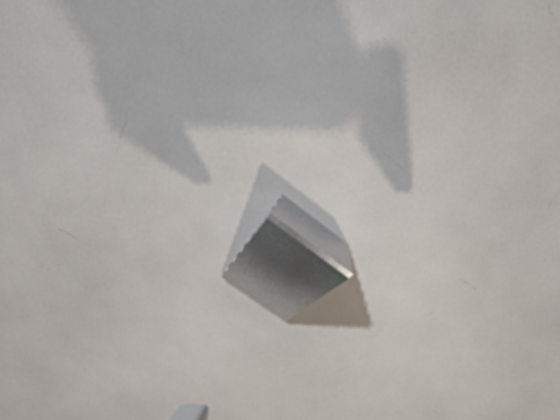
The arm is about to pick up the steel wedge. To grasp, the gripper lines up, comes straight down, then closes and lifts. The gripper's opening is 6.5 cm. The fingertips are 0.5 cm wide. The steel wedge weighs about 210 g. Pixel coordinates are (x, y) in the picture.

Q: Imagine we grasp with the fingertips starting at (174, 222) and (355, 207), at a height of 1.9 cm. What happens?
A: It slips out as the fingers close.
